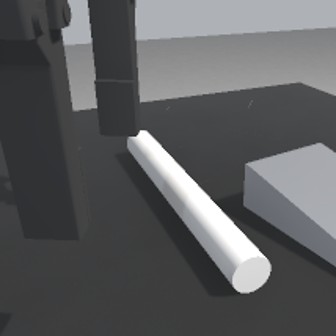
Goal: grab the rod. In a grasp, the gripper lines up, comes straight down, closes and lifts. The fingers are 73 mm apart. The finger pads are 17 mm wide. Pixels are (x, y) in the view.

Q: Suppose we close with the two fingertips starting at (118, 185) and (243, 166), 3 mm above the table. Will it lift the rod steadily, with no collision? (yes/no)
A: yes
